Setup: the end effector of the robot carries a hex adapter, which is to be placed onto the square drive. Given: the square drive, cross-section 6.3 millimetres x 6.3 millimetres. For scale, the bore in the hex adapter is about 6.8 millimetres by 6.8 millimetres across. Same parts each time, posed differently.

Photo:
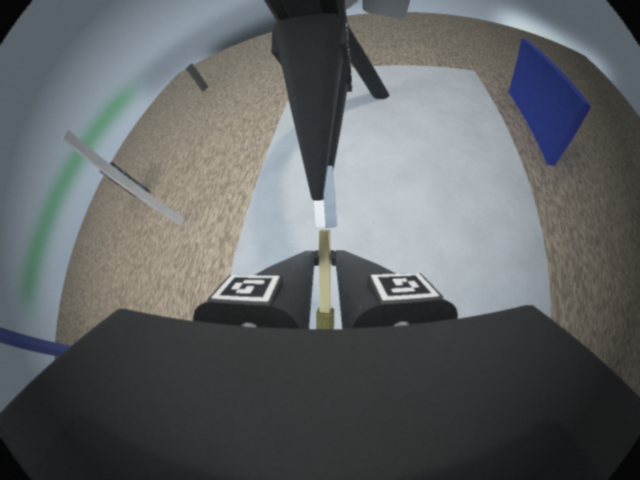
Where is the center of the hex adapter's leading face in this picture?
[326, 227]

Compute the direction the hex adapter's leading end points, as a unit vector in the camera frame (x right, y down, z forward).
[0.07, 0.99, 0.11]

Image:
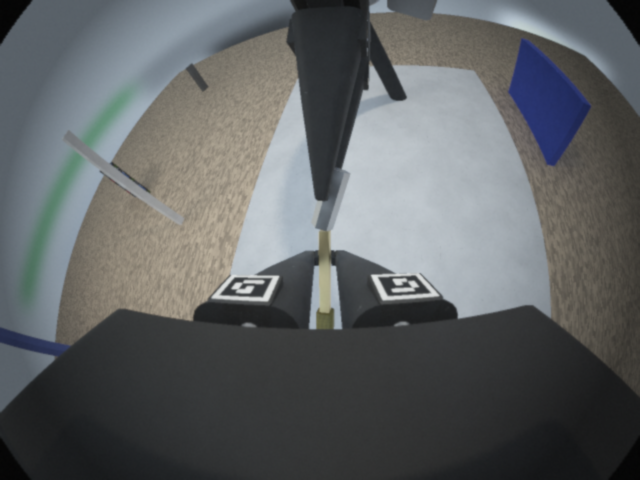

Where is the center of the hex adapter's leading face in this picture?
[321, 226]

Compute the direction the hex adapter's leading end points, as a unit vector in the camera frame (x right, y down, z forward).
[-0.26, 0.86, 0.44]

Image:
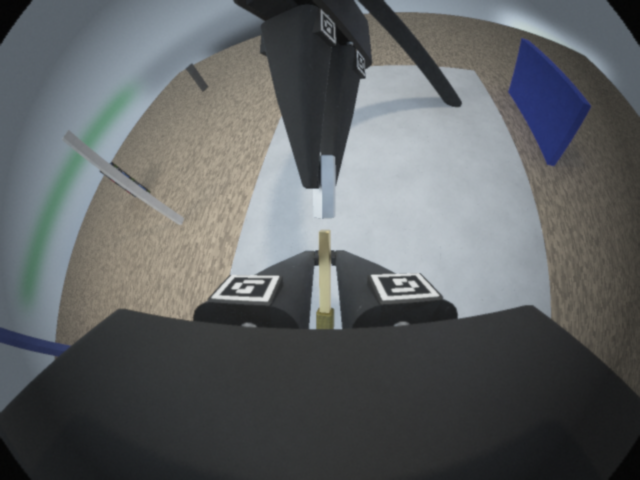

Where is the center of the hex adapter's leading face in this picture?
[324, 217]

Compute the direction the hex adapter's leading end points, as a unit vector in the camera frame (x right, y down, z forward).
[0.01, 0.97, 0.24]

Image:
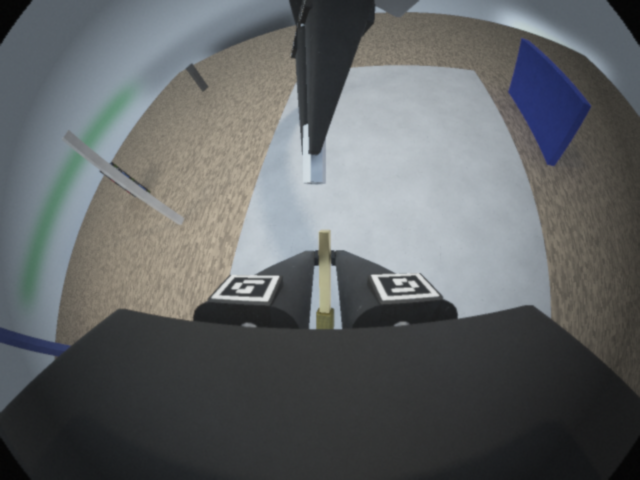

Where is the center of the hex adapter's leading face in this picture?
[314, 183]

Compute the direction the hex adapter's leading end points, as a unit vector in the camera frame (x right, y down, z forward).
[0.00, 0.99, 0.13]
